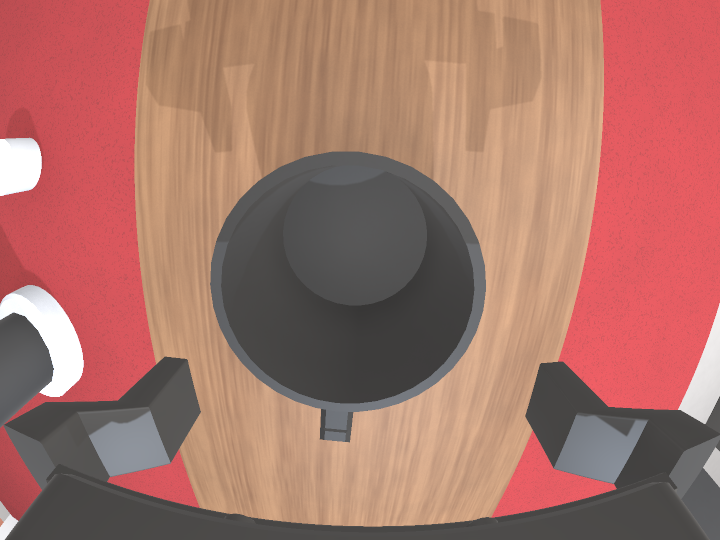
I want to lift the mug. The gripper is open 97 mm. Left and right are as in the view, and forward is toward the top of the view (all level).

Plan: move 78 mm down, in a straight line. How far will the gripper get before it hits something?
About 58 mm

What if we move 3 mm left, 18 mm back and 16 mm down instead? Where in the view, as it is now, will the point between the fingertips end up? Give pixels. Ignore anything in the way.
(353, 412)

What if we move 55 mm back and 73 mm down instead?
(363, 396)

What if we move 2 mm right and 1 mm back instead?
(371, 402)

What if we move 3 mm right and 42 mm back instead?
(371, 493)

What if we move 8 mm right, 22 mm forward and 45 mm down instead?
(386, 269)

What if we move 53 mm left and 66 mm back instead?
(227, 516)

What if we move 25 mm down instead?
(363, 352)

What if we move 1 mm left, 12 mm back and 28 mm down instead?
(361, 376)
